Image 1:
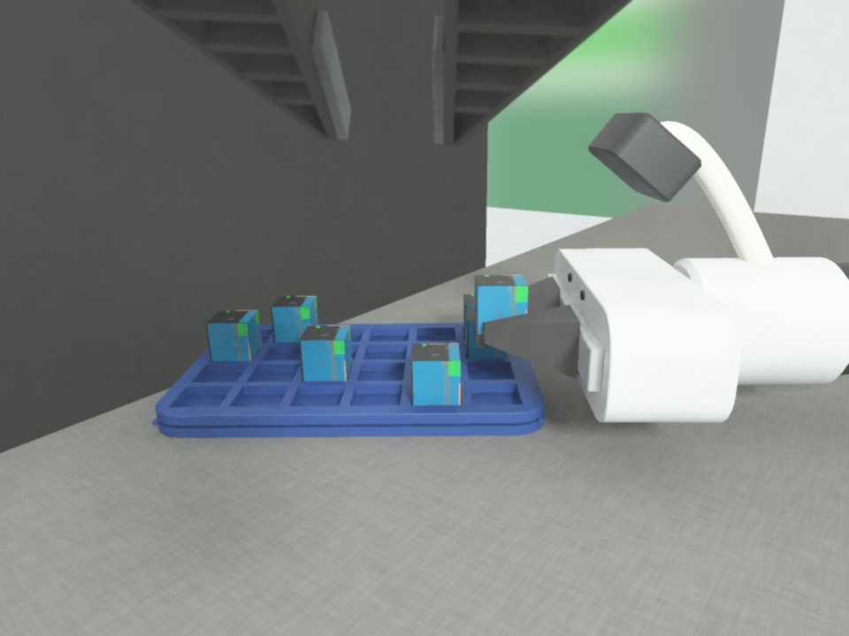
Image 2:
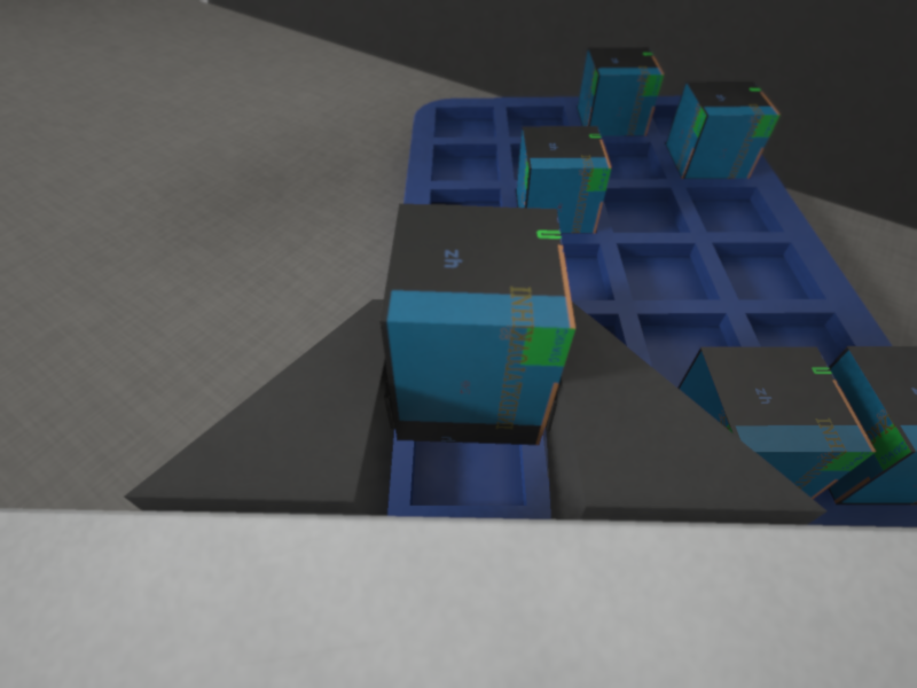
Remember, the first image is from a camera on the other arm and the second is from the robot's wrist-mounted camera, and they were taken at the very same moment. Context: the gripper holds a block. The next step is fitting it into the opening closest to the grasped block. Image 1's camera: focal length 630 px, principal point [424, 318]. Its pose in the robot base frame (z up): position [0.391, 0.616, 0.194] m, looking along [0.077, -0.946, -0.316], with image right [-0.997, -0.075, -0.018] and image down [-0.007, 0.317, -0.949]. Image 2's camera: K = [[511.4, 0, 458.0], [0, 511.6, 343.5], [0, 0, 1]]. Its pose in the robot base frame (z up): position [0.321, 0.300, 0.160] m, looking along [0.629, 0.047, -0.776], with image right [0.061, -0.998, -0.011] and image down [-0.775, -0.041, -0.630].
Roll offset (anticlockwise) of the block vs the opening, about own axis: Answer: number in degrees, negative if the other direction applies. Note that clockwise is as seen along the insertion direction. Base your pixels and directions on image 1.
-1

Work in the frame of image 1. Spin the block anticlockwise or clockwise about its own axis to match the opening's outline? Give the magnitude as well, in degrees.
1° anticlockwise

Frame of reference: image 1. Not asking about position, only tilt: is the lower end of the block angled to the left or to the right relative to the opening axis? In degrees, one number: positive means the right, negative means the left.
0

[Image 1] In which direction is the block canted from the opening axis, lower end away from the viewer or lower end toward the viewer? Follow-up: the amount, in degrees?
2° toward

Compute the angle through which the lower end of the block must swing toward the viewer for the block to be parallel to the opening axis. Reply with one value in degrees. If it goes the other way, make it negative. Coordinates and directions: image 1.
-2

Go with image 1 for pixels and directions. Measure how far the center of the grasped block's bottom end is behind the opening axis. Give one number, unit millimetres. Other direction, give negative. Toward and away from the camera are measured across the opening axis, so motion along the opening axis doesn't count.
0

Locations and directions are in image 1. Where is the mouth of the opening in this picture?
[495, 393]

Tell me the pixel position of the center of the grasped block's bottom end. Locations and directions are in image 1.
[499, 339]

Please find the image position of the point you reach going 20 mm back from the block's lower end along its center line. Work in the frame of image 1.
[499, 303]

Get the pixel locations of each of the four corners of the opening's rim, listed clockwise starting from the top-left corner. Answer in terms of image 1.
[469, 383], [516, 383], [522, 404], [471, 405]

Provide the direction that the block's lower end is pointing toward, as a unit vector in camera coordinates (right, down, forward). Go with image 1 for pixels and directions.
[0.02, 0.96, 0.28]

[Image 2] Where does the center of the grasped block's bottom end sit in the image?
[469, 384]

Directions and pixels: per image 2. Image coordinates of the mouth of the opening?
[467, 452]

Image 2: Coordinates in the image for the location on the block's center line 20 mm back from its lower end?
[473, 314]

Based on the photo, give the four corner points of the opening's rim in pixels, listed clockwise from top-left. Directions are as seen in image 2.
[416, 405], [518, 405], [526, 505], [409, 505]

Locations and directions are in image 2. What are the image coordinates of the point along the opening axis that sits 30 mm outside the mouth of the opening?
[468, 381]

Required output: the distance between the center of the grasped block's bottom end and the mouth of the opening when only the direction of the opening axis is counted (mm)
31

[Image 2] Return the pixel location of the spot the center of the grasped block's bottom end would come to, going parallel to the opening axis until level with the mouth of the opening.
[468, 458]

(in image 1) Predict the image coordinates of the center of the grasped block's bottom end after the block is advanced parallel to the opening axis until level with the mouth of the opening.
[498, 393]
